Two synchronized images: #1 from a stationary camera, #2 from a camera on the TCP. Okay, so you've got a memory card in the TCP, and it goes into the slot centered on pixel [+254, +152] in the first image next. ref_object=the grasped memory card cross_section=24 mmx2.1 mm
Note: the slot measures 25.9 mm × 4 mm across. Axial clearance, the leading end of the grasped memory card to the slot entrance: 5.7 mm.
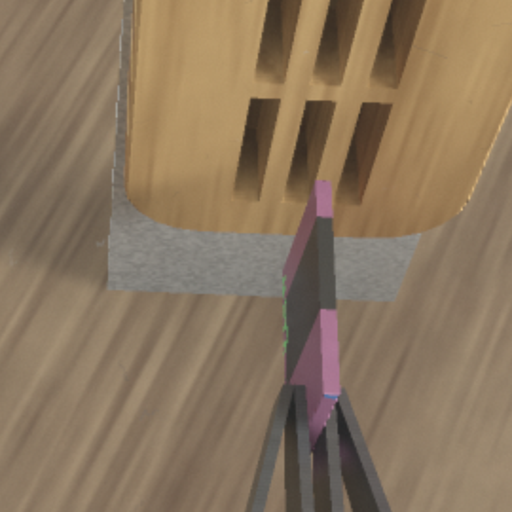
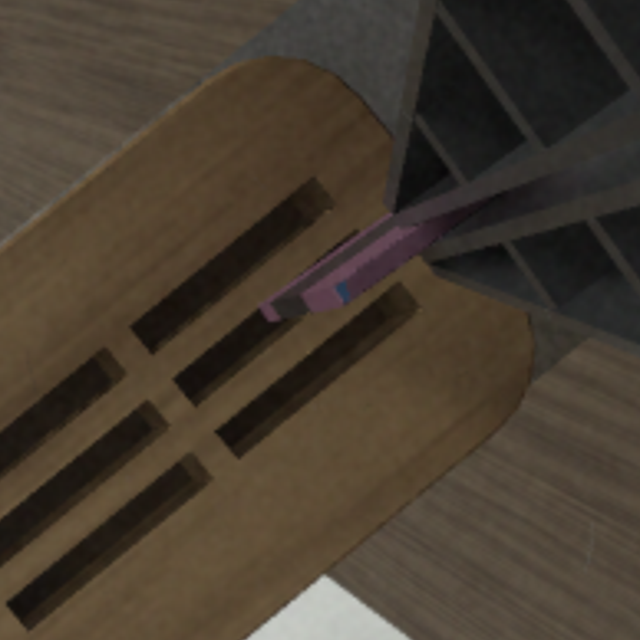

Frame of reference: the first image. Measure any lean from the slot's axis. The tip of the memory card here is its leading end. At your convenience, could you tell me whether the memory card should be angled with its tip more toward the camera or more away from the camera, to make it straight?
Toward
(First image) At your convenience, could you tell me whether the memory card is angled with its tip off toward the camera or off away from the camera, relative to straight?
Away
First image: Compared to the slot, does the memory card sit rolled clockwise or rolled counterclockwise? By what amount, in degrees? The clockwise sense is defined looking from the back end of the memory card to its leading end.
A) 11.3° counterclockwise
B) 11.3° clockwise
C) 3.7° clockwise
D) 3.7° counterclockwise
C
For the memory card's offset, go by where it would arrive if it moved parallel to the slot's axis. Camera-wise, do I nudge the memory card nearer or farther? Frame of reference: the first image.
nearer
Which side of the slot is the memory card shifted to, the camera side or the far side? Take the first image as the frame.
The far side, 11 mm.
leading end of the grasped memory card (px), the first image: x=305, y=227
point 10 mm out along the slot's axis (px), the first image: x=256, y=215
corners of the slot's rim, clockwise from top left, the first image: x=250, y=97, x=281, y=99, x=259, y=201, x=231, y=200
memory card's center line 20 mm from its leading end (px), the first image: x=309, y=353
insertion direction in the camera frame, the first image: [0.04, -0.84, 0.55]
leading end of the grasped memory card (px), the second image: x=356, y=247
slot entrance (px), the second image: x=318, y=369
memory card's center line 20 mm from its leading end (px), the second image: x=411, y=229
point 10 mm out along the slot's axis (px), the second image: x=343, y=364
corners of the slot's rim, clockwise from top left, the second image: x=214, y=431, x=399, y=279, x=422, y=308, x=238, y=460
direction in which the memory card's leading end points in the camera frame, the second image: [-0.01, -0.03, 1.00]
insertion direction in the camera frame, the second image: [-0.03, 0.01, 1.00]
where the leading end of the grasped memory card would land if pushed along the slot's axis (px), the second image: x=342, y=254
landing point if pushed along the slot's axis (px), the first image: x=303, y=192
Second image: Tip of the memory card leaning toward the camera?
No
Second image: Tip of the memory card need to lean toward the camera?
Yes
